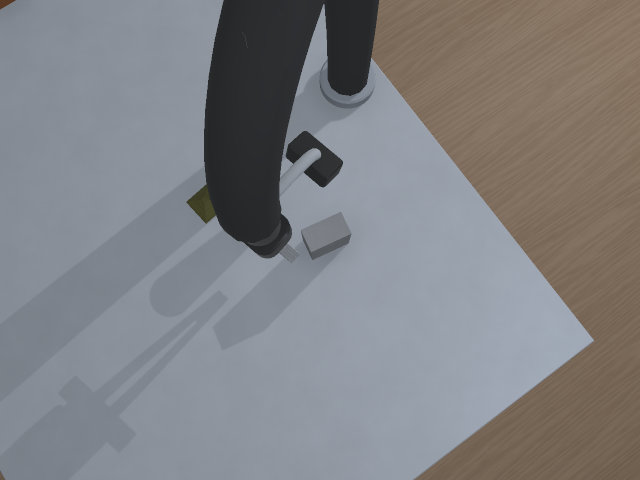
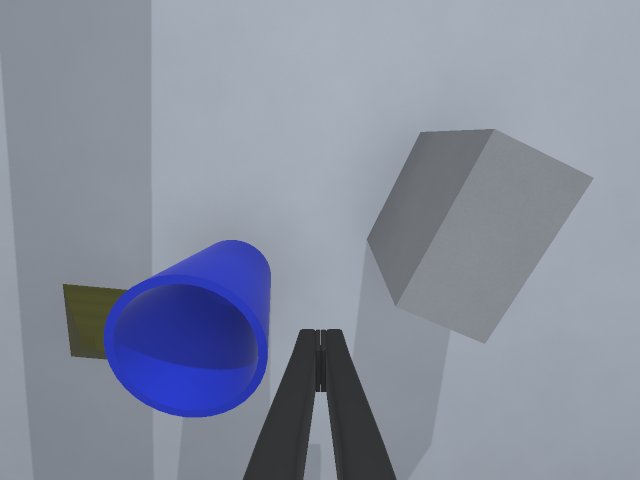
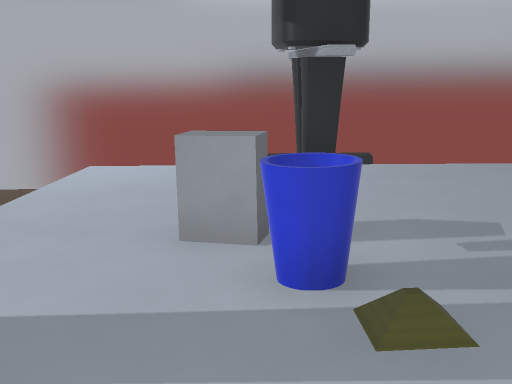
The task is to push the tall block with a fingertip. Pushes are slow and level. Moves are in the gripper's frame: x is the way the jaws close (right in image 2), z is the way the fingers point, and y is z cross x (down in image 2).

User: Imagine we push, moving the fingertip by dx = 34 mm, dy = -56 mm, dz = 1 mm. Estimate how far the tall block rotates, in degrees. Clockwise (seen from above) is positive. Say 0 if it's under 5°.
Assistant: 23

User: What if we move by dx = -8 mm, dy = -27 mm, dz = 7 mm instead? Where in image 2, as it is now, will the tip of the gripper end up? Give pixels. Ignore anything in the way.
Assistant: (302, 286)

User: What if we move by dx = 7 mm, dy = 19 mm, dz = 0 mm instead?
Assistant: (336, 386)

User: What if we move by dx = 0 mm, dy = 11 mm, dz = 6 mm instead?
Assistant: (321, 362)

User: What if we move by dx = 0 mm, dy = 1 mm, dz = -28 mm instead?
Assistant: (320, 398)
